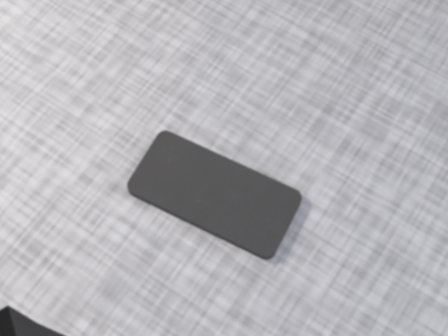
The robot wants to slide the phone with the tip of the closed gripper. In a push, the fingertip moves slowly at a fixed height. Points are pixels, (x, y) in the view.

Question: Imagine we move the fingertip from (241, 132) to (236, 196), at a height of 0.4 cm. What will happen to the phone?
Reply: It slides, and turns clockwise by about 25° (seen from above).

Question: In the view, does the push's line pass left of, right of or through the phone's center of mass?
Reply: Right of it

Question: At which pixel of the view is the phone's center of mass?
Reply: (214, 192)
